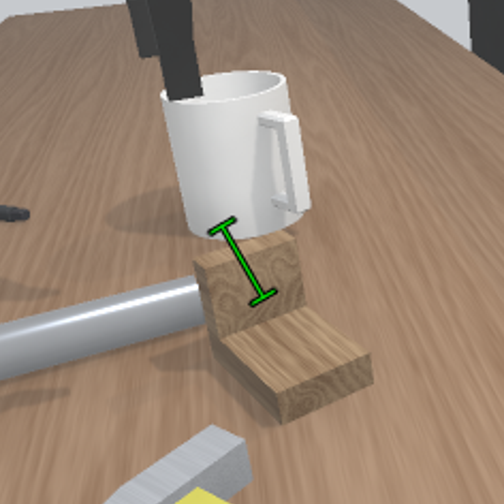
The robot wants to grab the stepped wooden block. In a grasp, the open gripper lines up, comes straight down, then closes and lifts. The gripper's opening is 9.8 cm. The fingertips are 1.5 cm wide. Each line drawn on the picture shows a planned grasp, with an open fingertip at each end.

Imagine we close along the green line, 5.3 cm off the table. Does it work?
Yes.
